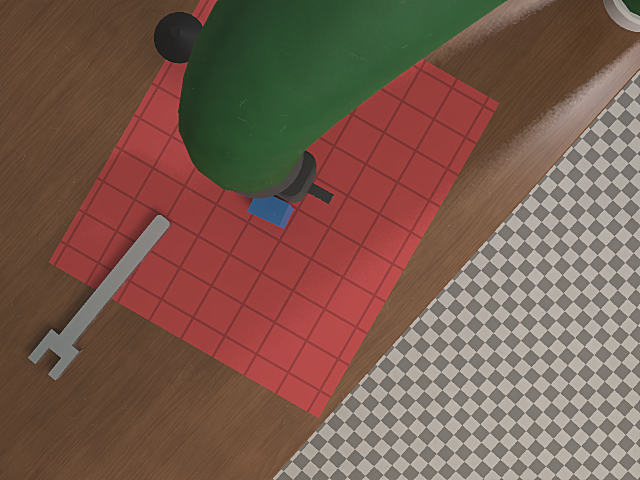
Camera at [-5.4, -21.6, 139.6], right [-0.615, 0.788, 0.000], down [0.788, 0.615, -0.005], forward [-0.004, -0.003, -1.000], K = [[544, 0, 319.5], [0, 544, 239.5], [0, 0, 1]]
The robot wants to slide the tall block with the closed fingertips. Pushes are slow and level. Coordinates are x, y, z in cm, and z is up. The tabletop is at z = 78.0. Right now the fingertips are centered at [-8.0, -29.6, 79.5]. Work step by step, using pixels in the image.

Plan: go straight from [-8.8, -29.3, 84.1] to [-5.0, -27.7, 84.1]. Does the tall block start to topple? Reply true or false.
Center of mass: [272, 210]
Path: [280, 170] to [270, 209]
The push is 6.1 cm up, and the edge of the base is 1.3 cm past the center of mass.
Tipping takes table friction over about 0.2, and most tables have more.
Answer: true
